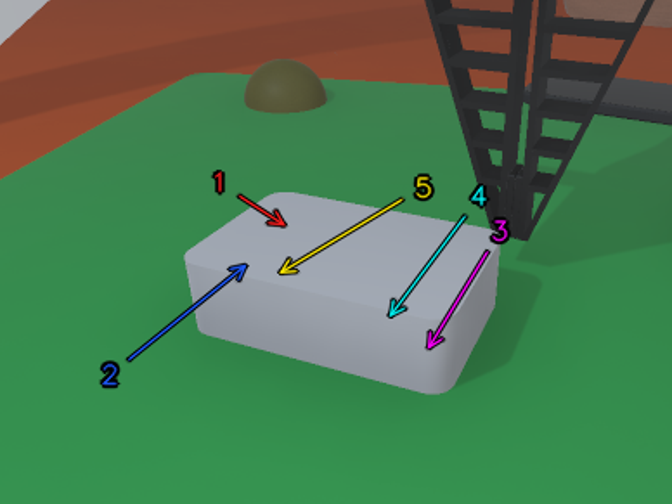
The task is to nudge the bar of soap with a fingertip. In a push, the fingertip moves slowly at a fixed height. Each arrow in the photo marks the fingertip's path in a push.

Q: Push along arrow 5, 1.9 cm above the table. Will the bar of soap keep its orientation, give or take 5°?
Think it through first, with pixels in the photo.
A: The push goes from (402, 199) to (281, 272).
In the photo, it goes mostly left.
The center of mass is at (349, 279). Projected to the push's height, it's at (349, 264).
The push's line passes above the center of mass.
Pushing left, above the center of mass, turns it counterclockwise.
Answer: No
